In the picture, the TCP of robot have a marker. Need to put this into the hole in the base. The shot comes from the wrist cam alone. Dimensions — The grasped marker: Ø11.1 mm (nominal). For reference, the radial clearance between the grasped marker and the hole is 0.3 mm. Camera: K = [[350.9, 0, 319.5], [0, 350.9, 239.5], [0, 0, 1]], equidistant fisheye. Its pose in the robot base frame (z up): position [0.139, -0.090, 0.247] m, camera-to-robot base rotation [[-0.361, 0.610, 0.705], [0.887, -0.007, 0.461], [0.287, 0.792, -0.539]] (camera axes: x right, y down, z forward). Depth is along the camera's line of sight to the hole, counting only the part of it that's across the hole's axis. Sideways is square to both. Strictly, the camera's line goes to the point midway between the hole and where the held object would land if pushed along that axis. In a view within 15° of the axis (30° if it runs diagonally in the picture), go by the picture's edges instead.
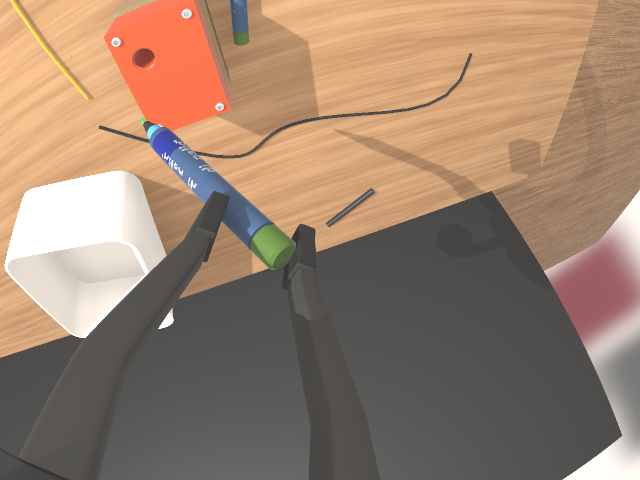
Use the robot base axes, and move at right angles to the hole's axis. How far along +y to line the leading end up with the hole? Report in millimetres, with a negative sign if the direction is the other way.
-4
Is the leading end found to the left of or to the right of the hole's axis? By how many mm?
5 mm right
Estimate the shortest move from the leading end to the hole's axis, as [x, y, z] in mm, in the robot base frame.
[-12.1, -4.1, 0.0]
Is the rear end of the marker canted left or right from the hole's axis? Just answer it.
right
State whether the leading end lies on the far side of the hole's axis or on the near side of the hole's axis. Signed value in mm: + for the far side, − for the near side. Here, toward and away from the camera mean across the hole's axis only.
12
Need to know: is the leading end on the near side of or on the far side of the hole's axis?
far side
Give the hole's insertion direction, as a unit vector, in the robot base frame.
[0.00, 0.00, -1.00]
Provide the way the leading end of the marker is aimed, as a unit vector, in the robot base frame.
[0.16, -0.45, -0.88]
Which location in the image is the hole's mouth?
(144, 59)
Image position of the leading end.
(141, 119)
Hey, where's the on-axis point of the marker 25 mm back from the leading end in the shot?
(163, 141)
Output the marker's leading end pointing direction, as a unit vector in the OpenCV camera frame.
[-0.71, -0.60, 0.38]
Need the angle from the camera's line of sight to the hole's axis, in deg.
24
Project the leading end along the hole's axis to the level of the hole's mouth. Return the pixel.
(149, 78)
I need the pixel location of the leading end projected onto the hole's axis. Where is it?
(134, 97)
